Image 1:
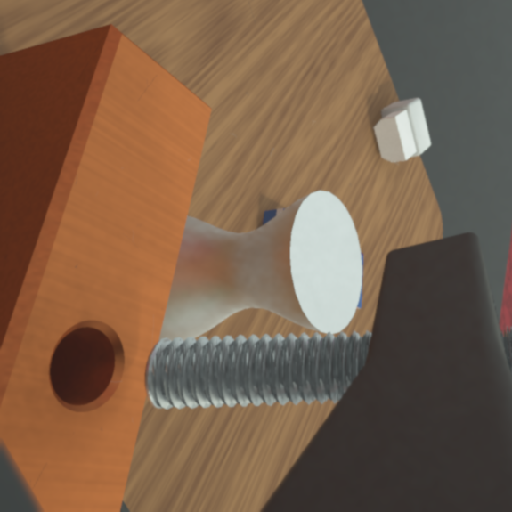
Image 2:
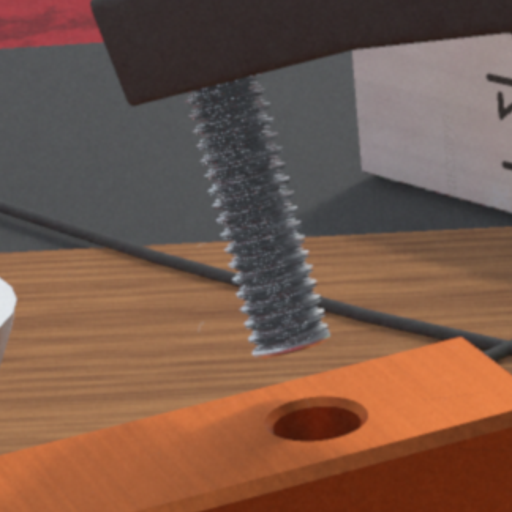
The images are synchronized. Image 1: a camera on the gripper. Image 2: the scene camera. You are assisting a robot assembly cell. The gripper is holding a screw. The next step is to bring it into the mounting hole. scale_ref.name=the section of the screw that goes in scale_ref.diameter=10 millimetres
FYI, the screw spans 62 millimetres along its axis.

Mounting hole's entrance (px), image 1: (89, 365)
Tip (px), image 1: (159, 373)
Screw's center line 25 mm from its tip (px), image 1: (332, 367)
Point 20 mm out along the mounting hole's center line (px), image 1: (206, 358)
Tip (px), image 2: (292, 347)
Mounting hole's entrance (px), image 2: (316, 418)
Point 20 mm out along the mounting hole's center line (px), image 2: (302, 263)
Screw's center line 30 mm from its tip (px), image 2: (228, 106)
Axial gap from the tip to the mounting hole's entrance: 6.9 mm
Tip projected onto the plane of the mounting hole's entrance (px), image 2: (297, 399)
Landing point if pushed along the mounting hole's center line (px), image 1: (122, 375)
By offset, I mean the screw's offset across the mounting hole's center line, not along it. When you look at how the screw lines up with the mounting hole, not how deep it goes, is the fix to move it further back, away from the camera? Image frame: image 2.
No
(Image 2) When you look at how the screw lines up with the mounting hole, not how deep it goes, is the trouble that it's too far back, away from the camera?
Yes
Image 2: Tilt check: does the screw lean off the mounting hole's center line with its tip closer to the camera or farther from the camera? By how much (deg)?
Closer, 16°
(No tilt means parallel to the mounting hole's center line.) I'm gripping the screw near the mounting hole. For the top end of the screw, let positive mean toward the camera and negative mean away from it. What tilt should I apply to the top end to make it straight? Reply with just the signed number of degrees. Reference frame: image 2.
16
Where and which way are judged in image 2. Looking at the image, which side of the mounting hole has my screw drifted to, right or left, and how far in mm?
Left, 2.1 mm
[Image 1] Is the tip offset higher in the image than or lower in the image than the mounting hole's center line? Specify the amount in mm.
Lower, 1.6 mm
